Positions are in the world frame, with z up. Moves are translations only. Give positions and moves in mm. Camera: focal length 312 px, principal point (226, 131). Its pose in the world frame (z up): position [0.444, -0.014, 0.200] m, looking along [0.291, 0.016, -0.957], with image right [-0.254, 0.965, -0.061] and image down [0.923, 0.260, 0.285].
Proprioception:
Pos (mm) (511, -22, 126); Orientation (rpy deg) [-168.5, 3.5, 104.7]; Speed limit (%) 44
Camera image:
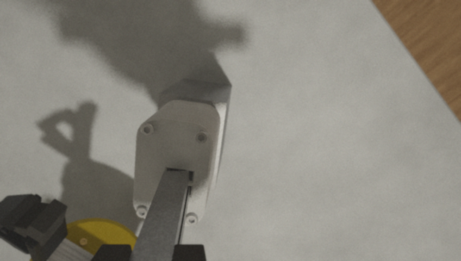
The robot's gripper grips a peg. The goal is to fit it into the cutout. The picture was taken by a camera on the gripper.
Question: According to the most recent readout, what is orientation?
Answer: [-168.5, 3.5, 104.7]
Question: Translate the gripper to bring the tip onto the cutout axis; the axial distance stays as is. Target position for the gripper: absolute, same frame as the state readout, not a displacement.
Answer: (512, -22, 126)
